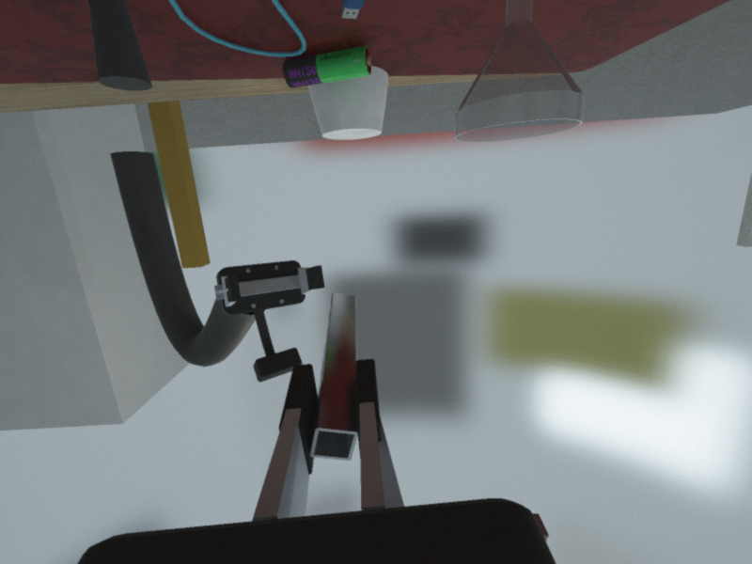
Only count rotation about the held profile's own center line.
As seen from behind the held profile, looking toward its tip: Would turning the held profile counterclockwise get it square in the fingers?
Yes
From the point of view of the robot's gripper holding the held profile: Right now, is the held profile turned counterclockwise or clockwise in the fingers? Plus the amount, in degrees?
Clockwise, 15.8°
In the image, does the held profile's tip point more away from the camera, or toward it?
Away
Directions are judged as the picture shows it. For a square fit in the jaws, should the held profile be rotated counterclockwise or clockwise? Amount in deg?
Counterclockwise, 15.8°
